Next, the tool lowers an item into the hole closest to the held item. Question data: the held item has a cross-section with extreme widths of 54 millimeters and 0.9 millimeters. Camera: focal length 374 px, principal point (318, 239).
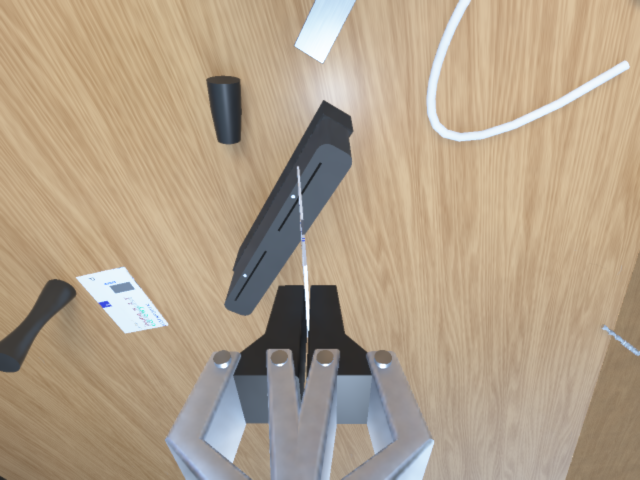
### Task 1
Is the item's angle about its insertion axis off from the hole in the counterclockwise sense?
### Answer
Yes.
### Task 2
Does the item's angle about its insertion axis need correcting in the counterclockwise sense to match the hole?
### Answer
No.
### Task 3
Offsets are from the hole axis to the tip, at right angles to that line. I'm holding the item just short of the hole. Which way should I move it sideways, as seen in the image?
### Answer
Left.
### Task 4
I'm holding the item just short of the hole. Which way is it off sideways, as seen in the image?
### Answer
Right.
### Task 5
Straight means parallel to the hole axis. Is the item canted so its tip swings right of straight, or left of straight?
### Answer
Left
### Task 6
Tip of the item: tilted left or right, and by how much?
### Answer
Left by 4°
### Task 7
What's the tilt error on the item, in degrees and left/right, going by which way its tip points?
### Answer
4° left
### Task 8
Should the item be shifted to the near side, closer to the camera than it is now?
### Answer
No
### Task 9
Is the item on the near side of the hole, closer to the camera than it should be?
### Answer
Yes
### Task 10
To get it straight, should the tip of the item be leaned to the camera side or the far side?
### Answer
Lean it 7° to the camera side.
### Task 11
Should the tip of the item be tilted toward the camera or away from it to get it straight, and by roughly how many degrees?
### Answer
Toward the camera, 7°
